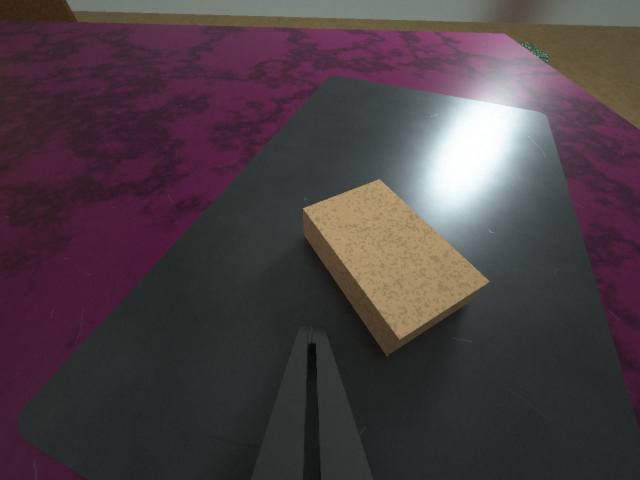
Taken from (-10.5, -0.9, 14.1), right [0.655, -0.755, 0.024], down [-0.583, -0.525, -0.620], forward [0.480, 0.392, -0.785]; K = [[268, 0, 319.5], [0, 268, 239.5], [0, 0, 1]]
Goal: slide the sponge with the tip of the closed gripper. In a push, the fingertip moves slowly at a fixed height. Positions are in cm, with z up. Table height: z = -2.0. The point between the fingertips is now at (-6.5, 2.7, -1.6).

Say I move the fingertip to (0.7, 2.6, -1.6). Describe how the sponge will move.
It slides along with almost no turn.
